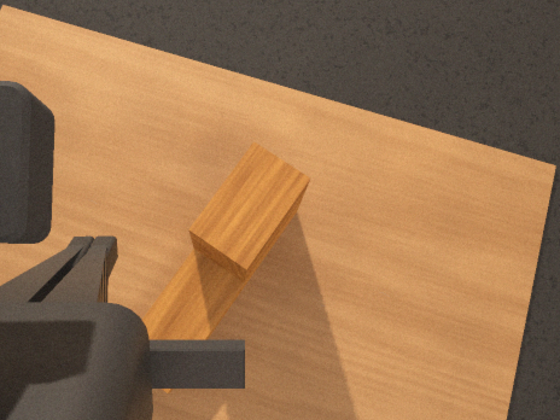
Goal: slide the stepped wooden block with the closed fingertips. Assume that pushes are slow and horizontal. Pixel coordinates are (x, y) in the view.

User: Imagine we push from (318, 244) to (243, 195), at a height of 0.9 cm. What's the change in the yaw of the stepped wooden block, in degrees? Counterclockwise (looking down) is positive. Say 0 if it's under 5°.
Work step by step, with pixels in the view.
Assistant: In the view, it goes mostly left.
The center of mass is at (230, 246). Projected to the push's height, it's at (230, 252).
The push's line passes above the center of mass.
Pushing left, above the center of mass, turns it counterclockwise.
Answer: 30
